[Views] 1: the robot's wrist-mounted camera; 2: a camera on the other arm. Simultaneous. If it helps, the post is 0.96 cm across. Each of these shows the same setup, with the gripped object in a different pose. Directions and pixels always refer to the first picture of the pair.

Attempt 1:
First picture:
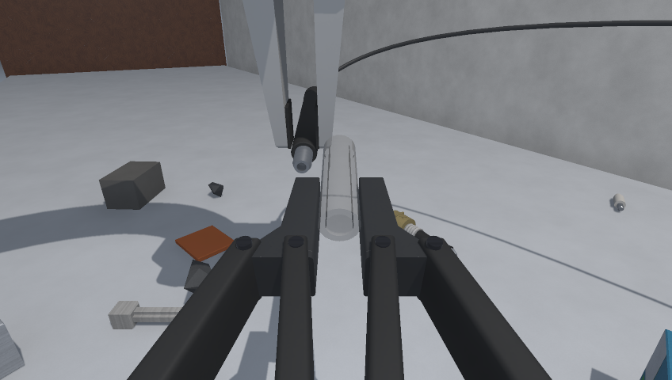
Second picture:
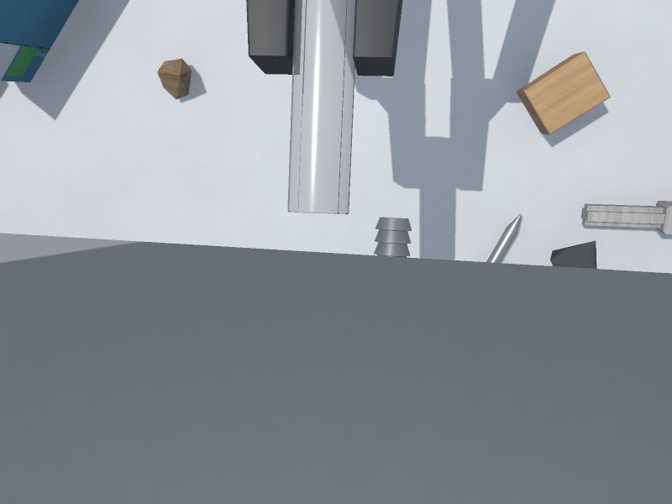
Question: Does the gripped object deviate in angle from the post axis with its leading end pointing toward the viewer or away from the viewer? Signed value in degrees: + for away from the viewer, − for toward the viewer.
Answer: 0
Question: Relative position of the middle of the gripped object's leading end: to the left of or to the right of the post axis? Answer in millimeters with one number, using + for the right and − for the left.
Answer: 17.2
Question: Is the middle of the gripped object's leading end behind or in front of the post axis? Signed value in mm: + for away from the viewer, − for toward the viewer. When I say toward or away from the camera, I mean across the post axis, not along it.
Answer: -12.5
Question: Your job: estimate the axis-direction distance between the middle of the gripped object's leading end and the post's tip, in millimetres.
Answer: 0.2 mm

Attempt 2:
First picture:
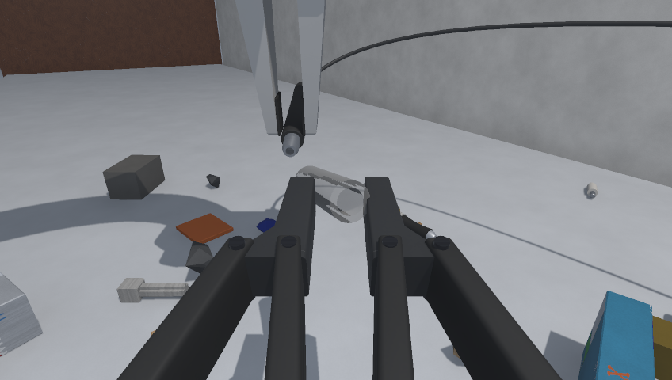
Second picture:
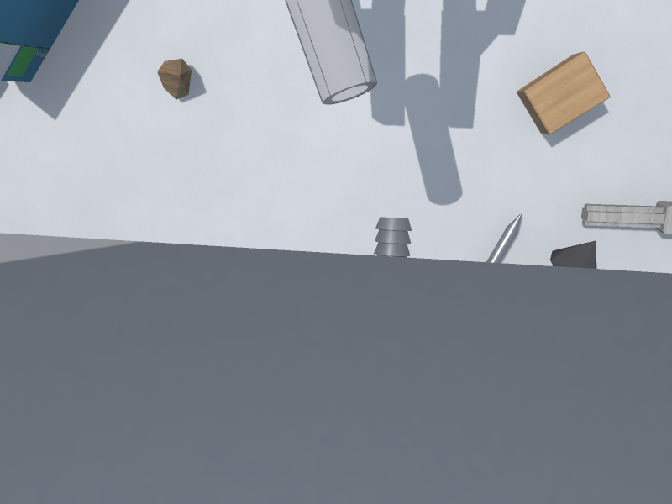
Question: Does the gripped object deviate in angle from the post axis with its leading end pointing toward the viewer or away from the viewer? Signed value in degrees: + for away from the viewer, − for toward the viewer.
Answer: 30
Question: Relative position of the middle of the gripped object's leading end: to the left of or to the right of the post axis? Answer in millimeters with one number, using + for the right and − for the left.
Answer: 12.7
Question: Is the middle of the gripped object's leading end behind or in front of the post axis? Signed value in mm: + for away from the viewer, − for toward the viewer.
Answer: -4.0
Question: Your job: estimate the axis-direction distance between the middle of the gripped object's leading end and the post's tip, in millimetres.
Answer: 31.3 mm

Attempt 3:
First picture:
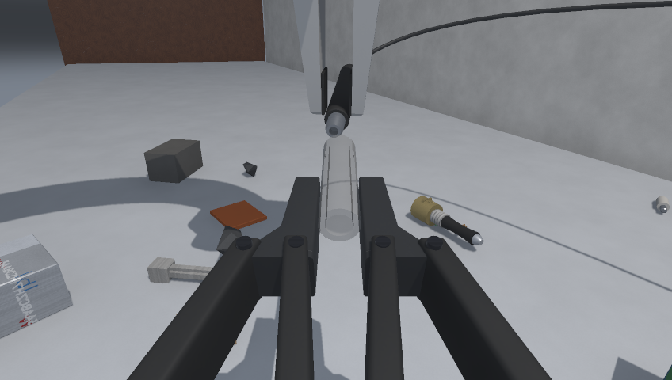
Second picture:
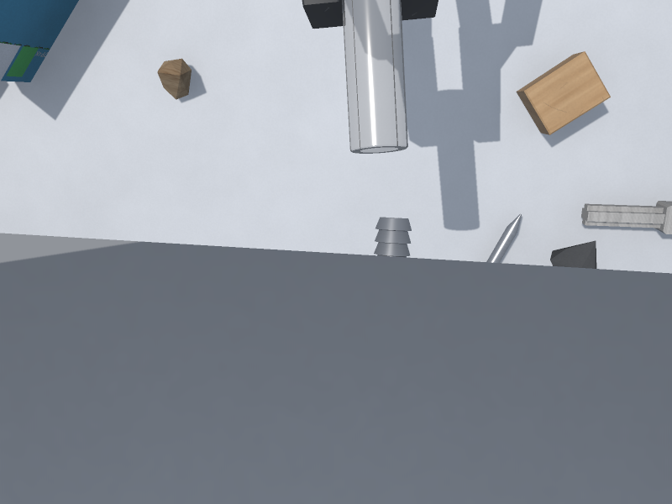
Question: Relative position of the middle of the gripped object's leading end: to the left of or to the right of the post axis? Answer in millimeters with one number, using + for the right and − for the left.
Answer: 4.9
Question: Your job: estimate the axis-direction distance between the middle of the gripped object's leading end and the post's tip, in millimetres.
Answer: 17.4 mm
